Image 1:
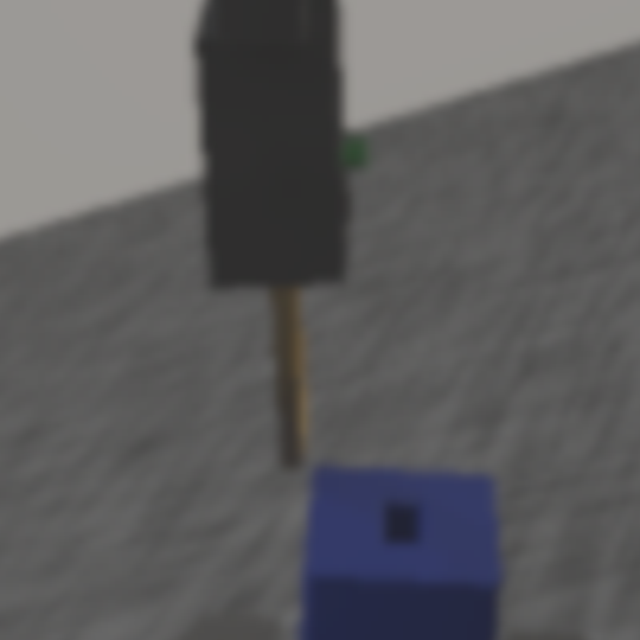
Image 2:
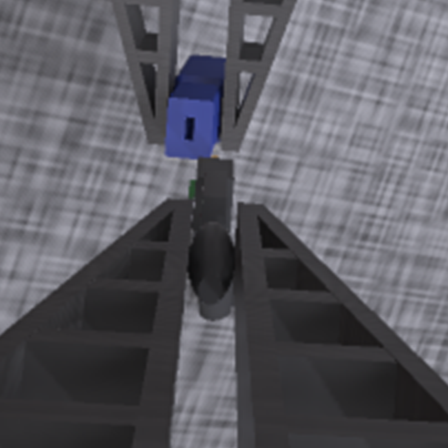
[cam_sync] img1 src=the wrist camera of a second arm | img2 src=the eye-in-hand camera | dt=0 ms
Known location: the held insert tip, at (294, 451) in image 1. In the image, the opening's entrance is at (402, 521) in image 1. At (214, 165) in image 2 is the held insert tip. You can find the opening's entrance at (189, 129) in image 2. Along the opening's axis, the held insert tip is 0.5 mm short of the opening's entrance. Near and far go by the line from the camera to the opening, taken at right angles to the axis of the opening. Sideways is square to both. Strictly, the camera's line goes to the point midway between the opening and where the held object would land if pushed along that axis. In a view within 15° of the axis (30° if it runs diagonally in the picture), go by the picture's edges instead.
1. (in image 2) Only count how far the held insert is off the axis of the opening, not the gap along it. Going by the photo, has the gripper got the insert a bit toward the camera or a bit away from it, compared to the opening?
A bit away from the camera, 6.2 mm.
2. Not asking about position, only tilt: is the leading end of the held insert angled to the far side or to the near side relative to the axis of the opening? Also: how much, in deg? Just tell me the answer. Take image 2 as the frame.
7° to the far side
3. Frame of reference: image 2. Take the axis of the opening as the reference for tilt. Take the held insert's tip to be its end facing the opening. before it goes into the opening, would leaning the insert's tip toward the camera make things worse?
no
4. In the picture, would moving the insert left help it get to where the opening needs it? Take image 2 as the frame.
Yes
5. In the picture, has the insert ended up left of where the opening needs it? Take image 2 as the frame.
No
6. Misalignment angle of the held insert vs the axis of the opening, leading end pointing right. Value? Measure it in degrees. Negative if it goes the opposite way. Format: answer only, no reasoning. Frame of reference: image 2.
-4
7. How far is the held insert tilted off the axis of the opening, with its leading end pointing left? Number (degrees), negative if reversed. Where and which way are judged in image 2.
+4
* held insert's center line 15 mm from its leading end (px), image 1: (282, 237)
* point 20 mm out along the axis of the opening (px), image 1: (422, 209)
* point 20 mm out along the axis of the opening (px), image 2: (176, 157)
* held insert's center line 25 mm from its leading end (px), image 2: (213, 196)
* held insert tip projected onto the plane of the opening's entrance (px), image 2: (214, 164)
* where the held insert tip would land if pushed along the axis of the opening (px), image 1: (294, 457)
